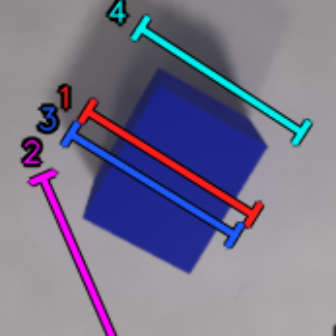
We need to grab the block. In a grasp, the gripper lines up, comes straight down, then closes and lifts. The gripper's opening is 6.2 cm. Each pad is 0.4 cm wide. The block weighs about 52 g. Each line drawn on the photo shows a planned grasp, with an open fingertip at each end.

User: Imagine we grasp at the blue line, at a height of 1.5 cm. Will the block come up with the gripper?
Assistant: Yes.
